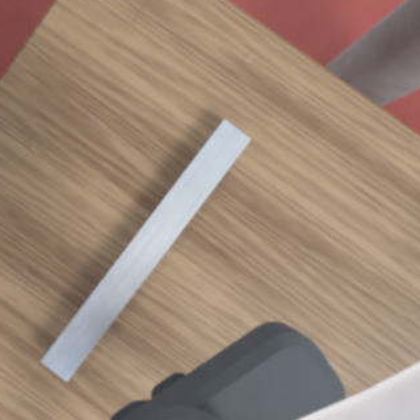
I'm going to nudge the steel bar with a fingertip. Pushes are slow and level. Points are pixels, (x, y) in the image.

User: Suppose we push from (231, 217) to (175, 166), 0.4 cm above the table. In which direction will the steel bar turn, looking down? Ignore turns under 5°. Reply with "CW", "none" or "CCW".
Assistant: CCW
